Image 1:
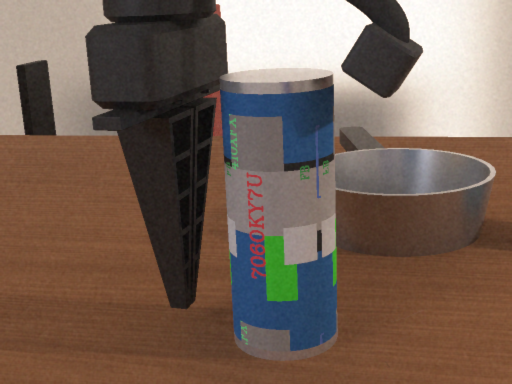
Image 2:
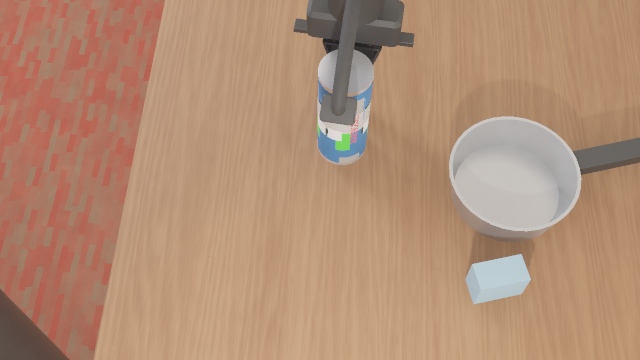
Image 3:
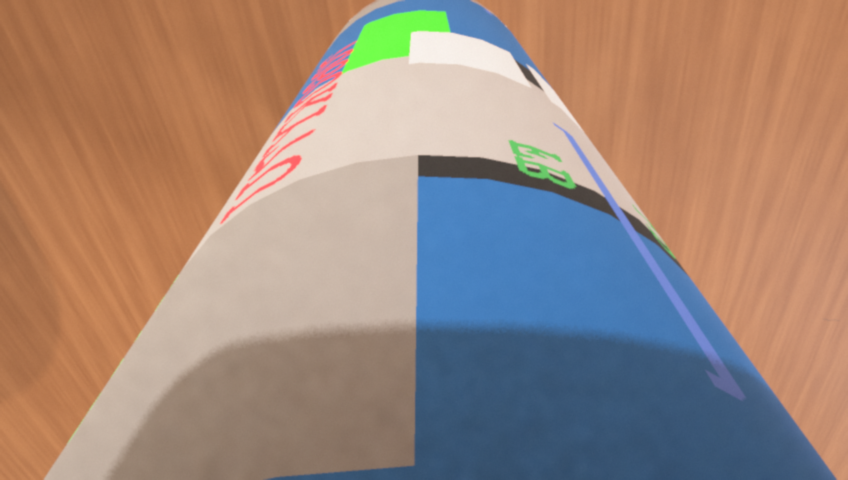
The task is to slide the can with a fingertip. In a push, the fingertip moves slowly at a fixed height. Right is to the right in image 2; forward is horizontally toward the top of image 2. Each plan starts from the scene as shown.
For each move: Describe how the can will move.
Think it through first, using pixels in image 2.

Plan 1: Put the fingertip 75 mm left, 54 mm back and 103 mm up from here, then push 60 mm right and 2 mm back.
Center of mass: (343, 110)
Path: (277, 80) to (338, 82)
The push is 114 mm up, and the edge of the base is 26 mm past the center of mass.
Tipping takes table friction over about 0.2, and most tables have more.
Answer: It starts to tip over.

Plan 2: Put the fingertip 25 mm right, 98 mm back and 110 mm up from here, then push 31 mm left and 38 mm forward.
Center of mass: (343, 110)
Path: (382, 114) to (348, 81)
The push is 122 mm up, and the edge of the base is 26 mm past the center of mass.
Tipping takes table friction over about 0.2, and most tables have more.
Answer: It starts to tip over.
